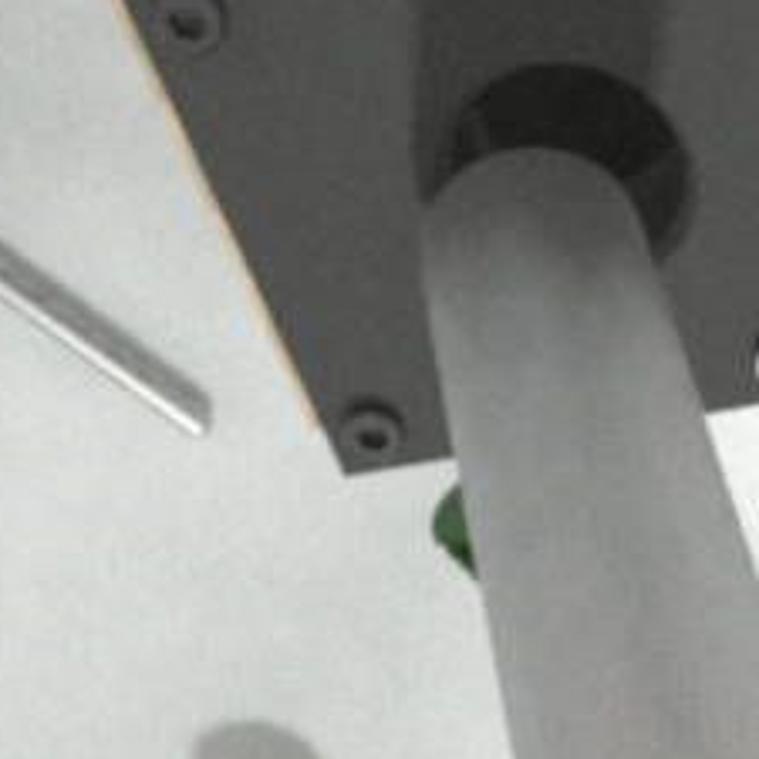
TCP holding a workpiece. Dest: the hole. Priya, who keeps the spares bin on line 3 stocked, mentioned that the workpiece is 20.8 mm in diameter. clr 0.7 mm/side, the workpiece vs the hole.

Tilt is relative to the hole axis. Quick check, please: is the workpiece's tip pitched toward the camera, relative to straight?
No
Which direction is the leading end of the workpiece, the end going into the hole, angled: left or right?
left
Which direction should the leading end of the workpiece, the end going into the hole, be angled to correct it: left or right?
right
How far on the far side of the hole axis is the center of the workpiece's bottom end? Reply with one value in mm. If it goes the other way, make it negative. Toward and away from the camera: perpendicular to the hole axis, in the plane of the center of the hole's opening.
4.9
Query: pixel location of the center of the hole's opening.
(566, 182)
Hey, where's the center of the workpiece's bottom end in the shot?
(531, 252)
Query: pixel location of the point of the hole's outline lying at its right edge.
(684, 205)
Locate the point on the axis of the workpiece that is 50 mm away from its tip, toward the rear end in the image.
(622, 598)
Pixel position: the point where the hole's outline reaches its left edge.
(446, 158)
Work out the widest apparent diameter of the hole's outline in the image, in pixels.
243 px
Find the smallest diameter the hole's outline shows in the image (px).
213 px
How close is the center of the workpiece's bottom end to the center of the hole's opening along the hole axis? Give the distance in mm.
5.0 mm
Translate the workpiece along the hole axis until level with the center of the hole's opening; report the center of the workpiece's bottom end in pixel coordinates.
(536, 223)
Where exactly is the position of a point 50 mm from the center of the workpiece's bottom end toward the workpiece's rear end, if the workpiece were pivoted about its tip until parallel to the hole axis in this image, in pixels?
(474, 613)
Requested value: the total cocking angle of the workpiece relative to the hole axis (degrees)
12.9°
